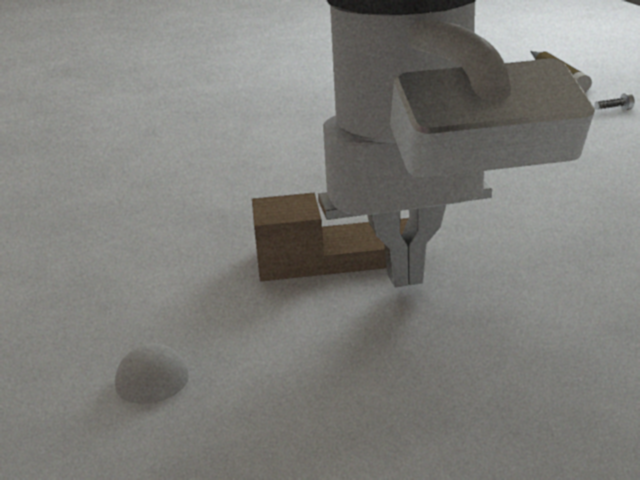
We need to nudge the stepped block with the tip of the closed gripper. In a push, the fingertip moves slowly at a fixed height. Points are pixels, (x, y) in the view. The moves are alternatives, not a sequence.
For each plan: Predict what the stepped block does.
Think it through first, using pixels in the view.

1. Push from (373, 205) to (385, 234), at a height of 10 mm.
Center of mass: (317, 239)
Looking along the push, its line passes 44 mm left of the center of mass.
Pushing on the left turns it clockwise.
Answer: It slides, and turns clockwise by about 20° (seen from above).

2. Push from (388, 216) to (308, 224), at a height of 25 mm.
Center of mass: (317, 239)
The line of the push goes through the center of mass.
That leaves almost no lever to turn it.
Answer: It slides along with almost no turn.

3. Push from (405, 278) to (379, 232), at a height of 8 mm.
Center of mass: (317, 239)
Looking along the push, its line passes 41 mm right of the center of mass.
Pushing on the right turns it counterclockwise.
Answer: It slides, and turns counterclockwise by about 35° (seen from above).

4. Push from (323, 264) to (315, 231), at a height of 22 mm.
Center of mass: (317, 239)
Looking along the push, its line passes 1 mm left of the center of mass.
That leaves almost no lever to turn it.
Answer: It slides along with almost no turn.

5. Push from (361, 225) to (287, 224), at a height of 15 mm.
Center of mass: (317, 239)
Looking along the push, its line passes 18 mm right of the center of mass.
Pushing on the right turns it counterclockwise.
Answer: It slides, and turns counterclockwise by about 20° (seen from above).
